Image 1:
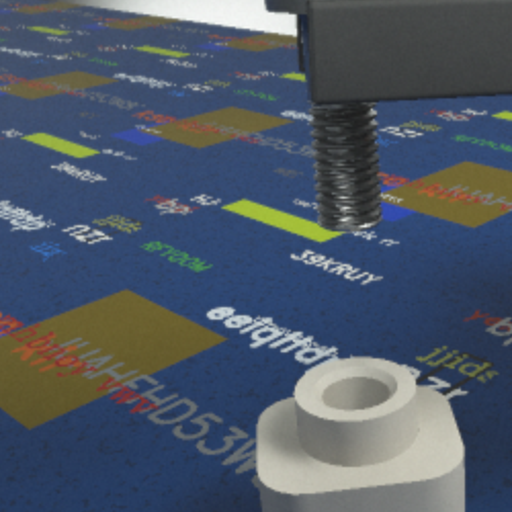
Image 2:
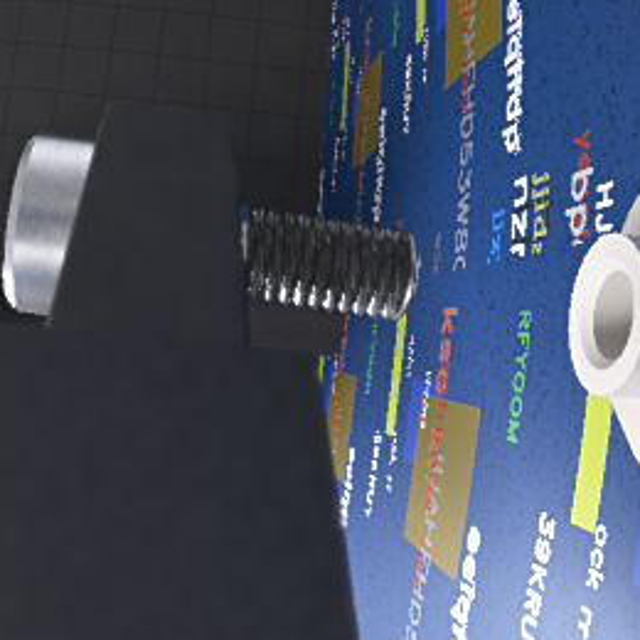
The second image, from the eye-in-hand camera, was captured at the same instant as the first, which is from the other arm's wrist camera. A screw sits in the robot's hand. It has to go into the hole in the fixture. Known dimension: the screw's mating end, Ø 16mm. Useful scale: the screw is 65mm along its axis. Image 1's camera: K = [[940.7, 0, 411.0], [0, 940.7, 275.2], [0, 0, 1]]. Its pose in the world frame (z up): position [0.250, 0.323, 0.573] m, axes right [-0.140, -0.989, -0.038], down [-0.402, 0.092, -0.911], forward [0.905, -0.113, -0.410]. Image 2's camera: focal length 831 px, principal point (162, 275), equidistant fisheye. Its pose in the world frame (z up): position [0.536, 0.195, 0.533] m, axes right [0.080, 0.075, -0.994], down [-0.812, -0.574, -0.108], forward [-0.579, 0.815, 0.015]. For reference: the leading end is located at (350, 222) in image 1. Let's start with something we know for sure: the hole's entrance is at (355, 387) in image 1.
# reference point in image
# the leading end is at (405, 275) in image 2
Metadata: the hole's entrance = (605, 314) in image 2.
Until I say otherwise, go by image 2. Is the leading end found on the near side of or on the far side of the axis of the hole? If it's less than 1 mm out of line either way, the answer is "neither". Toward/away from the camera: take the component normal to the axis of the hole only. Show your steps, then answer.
Image 2: leading end at (405, 275), hole at (605, 314)
Image 1: leading end at (350, 222), hole at (355, 387)
Let g be the gap along the axis, d the offset away from image 2's camera, and s the offset downward in image 2
s ≈ -2.7 mm
In image 2 it looks 34.9 mm out along the axis: 0.87 g + 0.5 d = 34.9
In image 1 it looks 39.0 mm out along the axis: 0.86 g - 0.31 d - 0.41 s = 39.0
Solving: g = 42.5 mm, d = -4.2 mm
=> near side
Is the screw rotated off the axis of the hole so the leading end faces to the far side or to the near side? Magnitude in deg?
far side, 2°
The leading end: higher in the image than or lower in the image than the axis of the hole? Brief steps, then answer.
Leading end at (405, 275), hole at (605, 314)
Gap along the axis ≈ 42.6 mm
Pushed straight in, it lands at (617, 300)
Its miss has a component of 14.8 px toward the top of the picture
Scale that way ≈ 5.37 px/mm
Offset = 14.8 / 5.37 = 2.8 mm
=> higher
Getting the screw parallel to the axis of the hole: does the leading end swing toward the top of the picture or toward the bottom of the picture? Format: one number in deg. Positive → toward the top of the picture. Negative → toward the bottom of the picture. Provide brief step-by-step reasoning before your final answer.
Leading end at (405, 275)
50 mm back along its center line: (113, 231)
If it were straight, that would be at (112, 243)
The difference has a component of 11.0 px toward the top of the picture
At about 6.01 px/mm, that's 11.0 / 6.01 = 1.8 mm
Its back end leans asin(1.8 / 50) = 2° that way, so its leading end points toward the bottom of the picture
=> 2
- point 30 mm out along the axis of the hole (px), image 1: (347, 279)
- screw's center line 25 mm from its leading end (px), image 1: (343, 118)
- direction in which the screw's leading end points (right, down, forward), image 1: [0.04, 0.93, 0.37]
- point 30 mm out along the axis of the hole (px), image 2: (463, 297)
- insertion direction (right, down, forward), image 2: [0.99, 0.11, -0.02]
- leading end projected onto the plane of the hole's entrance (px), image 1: (361, 377)
